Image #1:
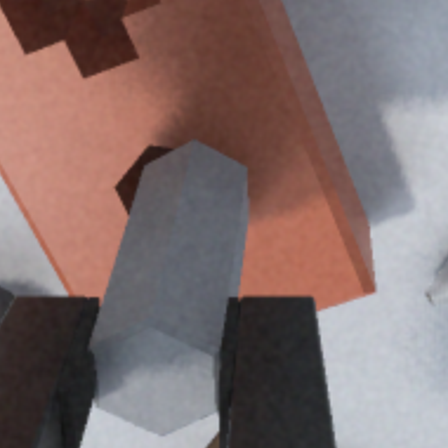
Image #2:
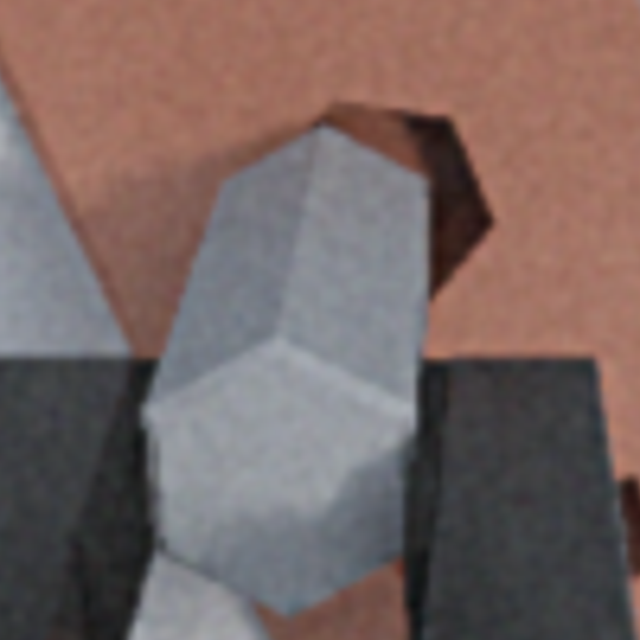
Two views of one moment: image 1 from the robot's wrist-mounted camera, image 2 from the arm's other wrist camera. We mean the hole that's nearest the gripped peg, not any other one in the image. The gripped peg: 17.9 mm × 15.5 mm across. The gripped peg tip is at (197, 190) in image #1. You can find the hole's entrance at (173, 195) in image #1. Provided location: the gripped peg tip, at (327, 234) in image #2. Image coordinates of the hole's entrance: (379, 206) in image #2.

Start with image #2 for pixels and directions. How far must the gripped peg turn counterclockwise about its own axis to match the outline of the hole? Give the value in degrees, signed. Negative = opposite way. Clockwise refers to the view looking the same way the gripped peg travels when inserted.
21
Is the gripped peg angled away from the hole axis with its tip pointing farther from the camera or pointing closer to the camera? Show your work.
If it were straight, the gripped peg would be seen about 19° from end-on
It's seen about 18° from end-on
Its tail end leans 19 - 18 = 1° closer to the camera, so its tip points farther from the camera
Answer: Farther
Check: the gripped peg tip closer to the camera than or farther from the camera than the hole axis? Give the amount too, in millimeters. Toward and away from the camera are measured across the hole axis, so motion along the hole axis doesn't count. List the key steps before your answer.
Image #2: tip at (327, 234), hole at (379, 206)
Image #1: tip at (197, 190), hole at (173, 195)
Let g be the gap along the axis, d the offset away from image #2's camera, and s the offset to the right in image #2
s ≈ -3.4 mm
In image #2 it looks 2.9 mm out along the axis: 0.31 g + 0.95 d + 0.03 s = 2.9
In image #1 it looks -1.6 mm out along the axis: 0.46 g - 0.89 d - 0.02 s = -1.6
Solving: g = 1.5 mm, d = 2.7 mm
Answer: Farther, 2.7 mm
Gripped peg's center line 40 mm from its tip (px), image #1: (165, 340)
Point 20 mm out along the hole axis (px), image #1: (160, 260)
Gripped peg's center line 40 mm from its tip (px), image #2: (292, 429)
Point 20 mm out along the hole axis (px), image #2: (361, 295)
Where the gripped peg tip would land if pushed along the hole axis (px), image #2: (329, 228)
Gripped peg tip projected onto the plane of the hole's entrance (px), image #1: (198, 185)
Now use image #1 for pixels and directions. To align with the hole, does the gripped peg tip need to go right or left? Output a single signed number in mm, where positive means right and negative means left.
-3.5
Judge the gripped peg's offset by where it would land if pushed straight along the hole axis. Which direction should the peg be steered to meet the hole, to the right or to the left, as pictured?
It should be steered to the left.
